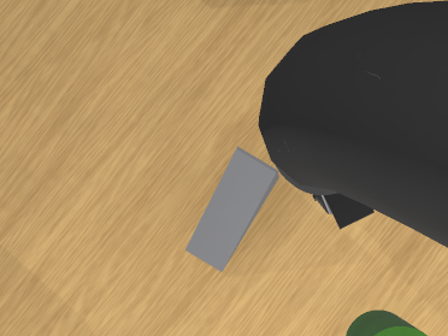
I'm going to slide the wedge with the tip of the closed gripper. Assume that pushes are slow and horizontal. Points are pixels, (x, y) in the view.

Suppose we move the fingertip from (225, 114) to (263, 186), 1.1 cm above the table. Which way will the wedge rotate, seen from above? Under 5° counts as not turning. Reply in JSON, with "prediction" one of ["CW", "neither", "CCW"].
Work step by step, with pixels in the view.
In the view, it goes mostly down.
The center of mass is at (239, 198).
The push's line passes right of the center of mass.
Pushing down, right of the center of mass, turns it clockwise.
Answer: {"prediction": "CW"}
